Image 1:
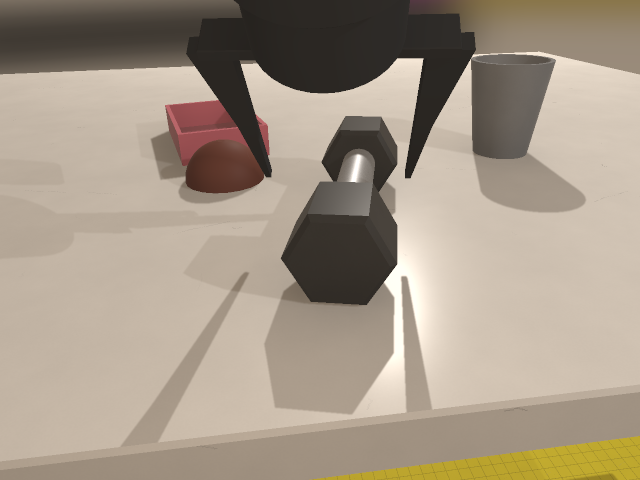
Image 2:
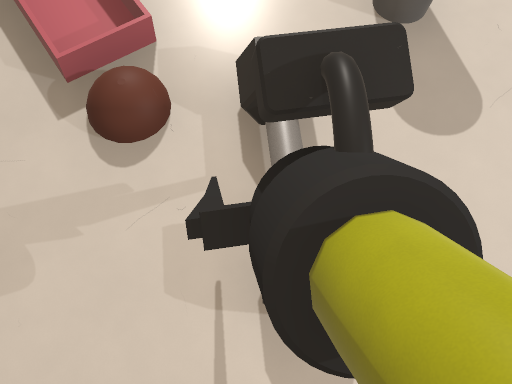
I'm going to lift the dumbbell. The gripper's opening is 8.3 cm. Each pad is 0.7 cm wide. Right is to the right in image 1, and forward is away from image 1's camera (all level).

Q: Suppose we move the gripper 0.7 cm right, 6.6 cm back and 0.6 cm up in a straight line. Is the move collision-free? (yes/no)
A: yes
